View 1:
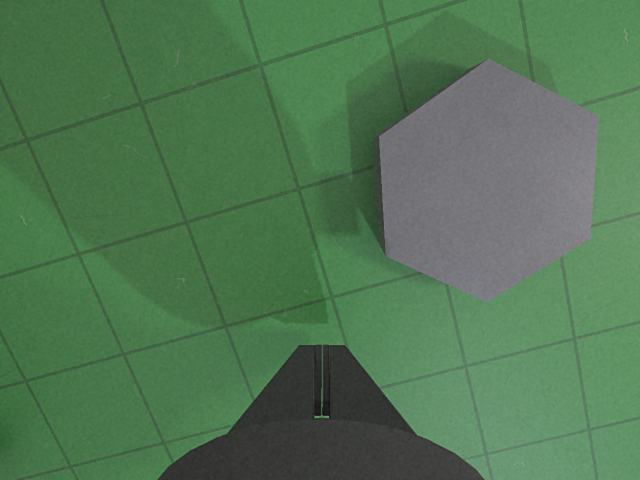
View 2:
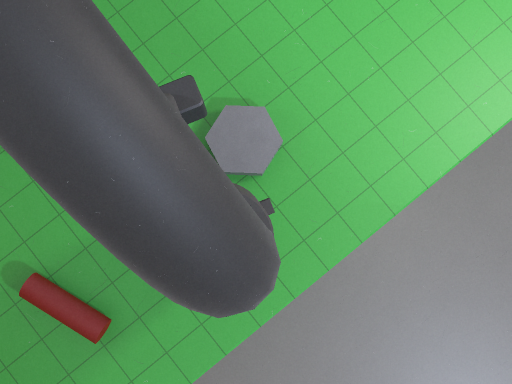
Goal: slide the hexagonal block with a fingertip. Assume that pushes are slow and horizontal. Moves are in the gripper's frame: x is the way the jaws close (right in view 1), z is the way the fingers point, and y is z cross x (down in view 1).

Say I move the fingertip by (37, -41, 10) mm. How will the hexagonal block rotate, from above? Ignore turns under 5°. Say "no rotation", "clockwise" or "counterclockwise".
no rotation

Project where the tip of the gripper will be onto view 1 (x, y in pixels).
(428, 240)

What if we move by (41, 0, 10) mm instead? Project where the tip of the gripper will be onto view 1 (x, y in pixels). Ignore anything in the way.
(426, 334)
